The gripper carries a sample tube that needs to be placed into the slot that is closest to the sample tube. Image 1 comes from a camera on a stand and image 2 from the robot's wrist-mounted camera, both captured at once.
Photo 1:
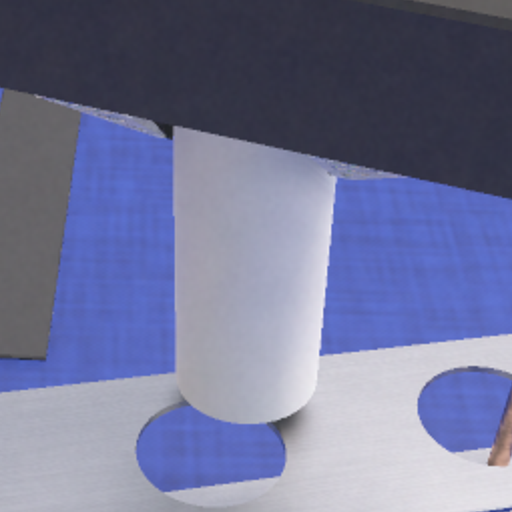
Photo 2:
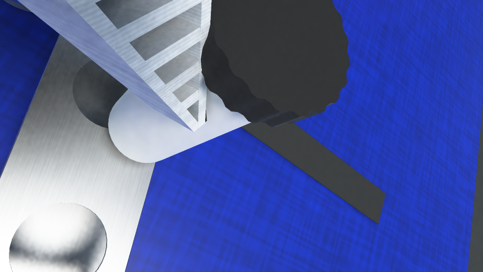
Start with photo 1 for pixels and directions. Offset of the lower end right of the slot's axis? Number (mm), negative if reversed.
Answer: 5.4
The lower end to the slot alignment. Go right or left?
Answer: left
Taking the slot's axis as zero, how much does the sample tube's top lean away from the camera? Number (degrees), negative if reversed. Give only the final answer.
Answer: 1
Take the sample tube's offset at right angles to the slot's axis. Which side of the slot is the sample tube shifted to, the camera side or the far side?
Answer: The far side, 16.8 mm.
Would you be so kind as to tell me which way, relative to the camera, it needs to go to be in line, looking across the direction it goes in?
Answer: Toward the camera
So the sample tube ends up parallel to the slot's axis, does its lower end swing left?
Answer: yes
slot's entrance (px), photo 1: x=211, y=450
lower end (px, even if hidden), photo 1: x=246, y=379
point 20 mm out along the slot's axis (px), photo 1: x=217, y=374
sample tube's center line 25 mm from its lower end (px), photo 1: x=250, y=279
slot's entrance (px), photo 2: x=114, y=92
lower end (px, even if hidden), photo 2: x=145, y=127
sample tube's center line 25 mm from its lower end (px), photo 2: x=170, y=109
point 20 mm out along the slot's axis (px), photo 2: x=127, y=75
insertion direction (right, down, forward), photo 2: [-0.52, 0.18, 0.84]
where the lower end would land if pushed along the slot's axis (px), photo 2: x=142, y=129
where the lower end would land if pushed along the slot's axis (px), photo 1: x=244, y=393
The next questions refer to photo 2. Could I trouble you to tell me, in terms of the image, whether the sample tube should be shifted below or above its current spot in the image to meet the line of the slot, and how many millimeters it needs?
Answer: Above, 13.2 mm
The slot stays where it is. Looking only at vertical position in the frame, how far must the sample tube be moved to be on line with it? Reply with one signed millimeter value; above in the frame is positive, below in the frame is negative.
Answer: +13.2 mm
